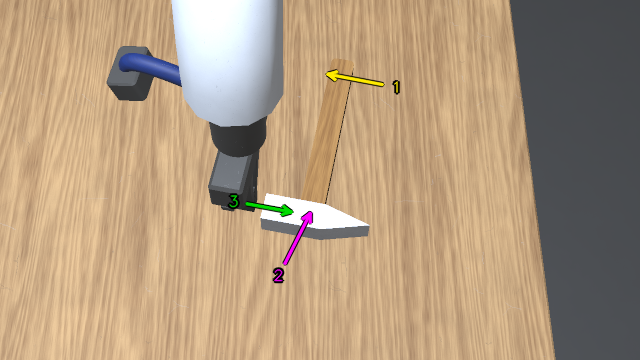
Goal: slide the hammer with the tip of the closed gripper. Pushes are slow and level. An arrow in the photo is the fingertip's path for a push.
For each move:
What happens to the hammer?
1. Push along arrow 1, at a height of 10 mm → It slides, and turns counterclockwise by about 10° (seen from above).
